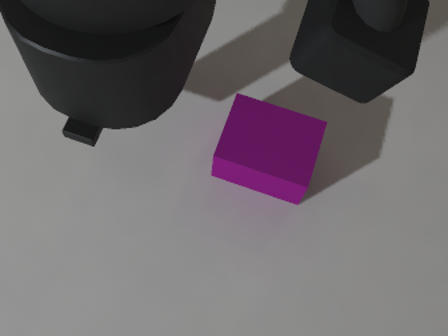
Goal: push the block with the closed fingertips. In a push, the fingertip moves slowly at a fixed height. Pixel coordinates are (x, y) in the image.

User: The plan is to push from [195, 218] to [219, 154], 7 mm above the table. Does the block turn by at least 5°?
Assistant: Yes
